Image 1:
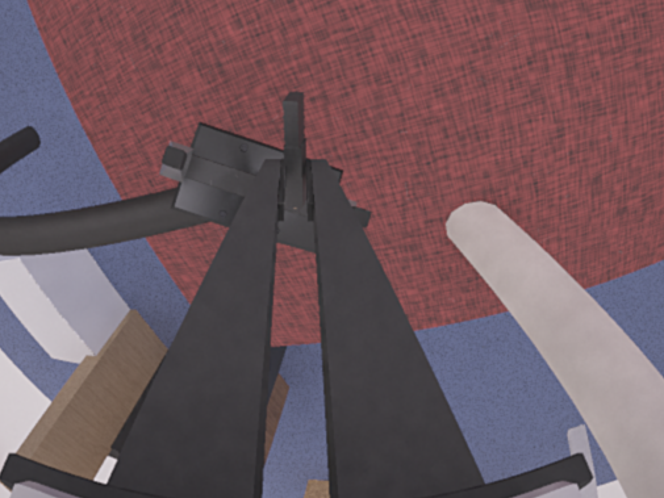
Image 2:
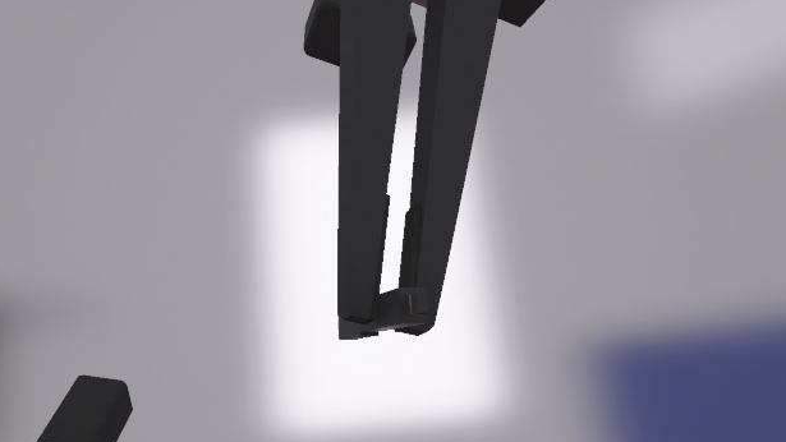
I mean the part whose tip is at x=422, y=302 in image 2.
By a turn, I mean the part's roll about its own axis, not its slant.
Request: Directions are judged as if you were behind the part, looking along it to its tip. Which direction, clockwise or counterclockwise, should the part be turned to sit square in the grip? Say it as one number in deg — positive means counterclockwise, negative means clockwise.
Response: +13

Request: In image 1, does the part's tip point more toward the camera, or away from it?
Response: away

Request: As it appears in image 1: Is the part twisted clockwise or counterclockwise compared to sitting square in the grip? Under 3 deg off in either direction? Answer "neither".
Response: clockwise
